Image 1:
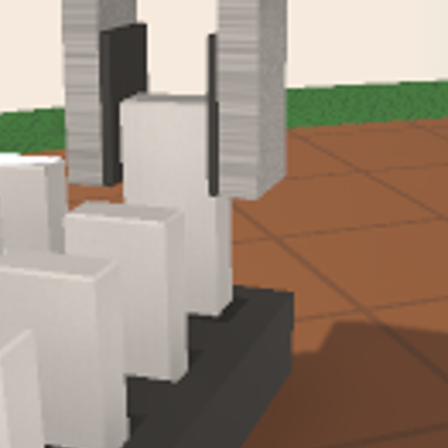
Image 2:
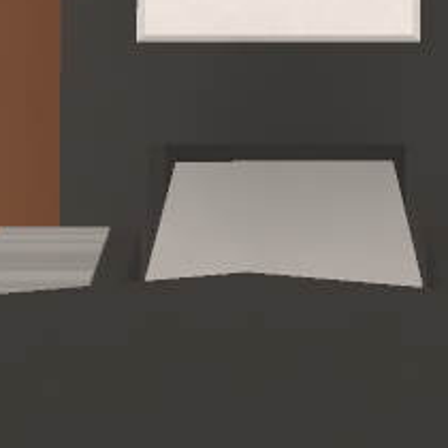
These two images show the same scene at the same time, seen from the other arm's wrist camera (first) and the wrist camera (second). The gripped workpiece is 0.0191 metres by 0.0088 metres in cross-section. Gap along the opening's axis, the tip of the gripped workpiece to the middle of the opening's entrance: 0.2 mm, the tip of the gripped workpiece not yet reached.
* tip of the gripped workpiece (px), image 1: [180, 304]
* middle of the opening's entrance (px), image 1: [183, 303]
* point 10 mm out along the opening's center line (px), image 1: [182, 258]
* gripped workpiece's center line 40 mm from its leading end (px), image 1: [174, 114]
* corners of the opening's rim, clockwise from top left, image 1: [116, 308], [143, 285], [249, 298], [227, 323]
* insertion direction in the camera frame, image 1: [0.02, 0.91, 0.42]
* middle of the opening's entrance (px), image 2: [283, 222]
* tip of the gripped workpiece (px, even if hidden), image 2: [284, 209]
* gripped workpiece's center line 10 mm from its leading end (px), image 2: [284, 256]
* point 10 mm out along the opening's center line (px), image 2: [282, 270]
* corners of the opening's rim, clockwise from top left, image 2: [148, 144], [418, 144], [419, 300], [147, 300]
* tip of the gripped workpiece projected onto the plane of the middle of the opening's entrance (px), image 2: [284, 208]
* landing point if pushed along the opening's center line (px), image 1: [181, 305]

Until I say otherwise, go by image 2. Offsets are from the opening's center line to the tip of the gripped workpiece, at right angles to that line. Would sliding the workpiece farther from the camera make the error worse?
No

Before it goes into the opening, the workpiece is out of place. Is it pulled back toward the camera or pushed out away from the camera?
Pulled back

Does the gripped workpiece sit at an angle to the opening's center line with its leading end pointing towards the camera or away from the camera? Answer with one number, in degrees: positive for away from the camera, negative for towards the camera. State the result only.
0

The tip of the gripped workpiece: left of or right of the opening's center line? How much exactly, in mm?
0 mm

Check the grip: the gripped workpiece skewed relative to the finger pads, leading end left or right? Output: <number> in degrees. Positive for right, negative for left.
0

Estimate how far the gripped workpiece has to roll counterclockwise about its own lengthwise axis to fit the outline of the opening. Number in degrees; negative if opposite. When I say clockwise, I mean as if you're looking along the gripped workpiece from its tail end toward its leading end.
0

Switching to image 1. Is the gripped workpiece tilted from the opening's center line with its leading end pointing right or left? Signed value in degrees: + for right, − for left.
0
